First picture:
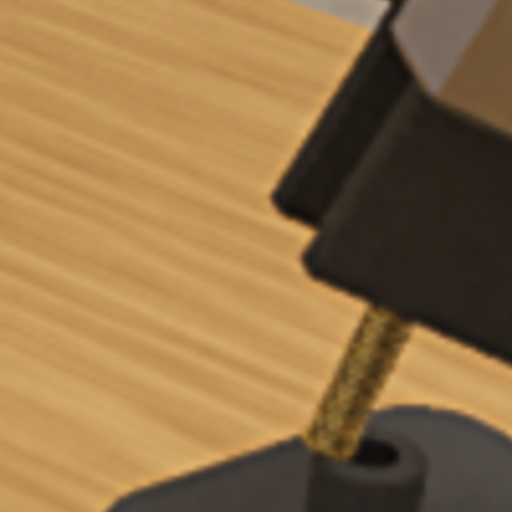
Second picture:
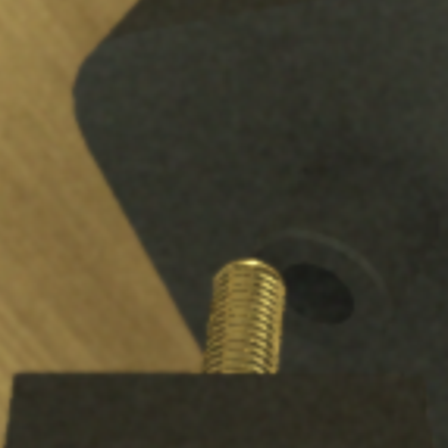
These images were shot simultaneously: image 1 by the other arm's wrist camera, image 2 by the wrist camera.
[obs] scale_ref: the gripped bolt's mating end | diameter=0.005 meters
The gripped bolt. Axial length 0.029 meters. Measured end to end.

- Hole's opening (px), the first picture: [370, 453]
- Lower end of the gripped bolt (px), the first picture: [324, 447]
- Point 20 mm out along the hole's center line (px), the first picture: [398, 260]
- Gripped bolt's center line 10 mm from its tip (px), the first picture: [371, 354]
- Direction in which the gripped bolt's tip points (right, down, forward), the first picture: [-0.38, 0.83, 0.41]
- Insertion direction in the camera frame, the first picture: [-0.06, 0.84, 0.54]
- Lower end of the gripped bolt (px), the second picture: [250, 284]
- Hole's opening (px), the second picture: [316, 294]
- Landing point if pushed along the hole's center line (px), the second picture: [255, 275]
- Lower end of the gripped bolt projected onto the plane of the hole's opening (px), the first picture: [323, 455]
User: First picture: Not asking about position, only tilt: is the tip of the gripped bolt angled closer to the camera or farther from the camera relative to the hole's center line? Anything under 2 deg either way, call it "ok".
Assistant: Closer
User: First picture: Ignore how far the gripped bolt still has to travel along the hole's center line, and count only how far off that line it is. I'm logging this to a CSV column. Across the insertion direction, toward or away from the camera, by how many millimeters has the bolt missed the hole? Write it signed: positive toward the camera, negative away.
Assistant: 2
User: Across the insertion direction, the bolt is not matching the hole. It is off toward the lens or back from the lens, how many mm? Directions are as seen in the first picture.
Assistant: Toward the lens, 2 mm.
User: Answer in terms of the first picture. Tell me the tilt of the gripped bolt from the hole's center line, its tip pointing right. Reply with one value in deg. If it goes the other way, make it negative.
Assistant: -18
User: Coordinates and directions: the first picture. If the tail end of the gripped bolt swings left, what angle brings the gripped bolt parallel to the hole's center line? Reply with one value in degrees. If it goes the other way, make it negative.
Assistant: 18
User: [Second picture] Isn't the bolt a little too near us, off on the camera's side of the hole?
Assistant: No
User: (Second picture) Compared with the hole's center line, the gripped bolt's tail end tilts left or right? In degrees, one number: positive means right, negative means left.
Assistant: 17
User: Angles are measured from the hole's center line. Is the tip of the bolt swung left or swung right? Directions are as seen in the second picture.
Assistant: It's swung left.
